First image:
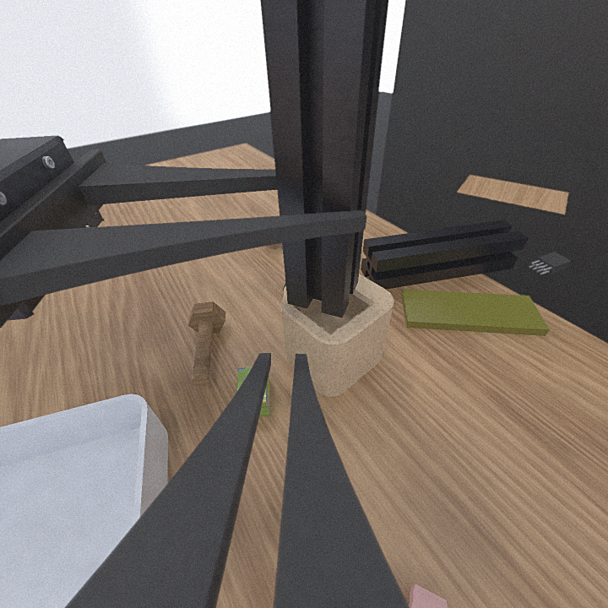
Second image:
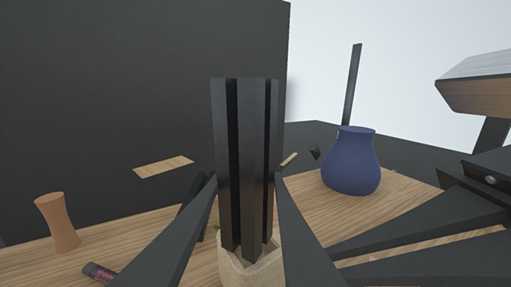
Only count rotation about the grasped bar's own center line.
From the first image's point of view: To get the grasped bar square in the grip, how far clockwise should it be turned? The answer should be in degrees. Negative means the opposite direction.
-27.5
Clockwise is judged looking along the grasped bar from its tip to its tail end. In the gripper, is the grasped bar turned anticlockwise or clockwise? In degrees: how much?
Anticlockwise, 27.5°
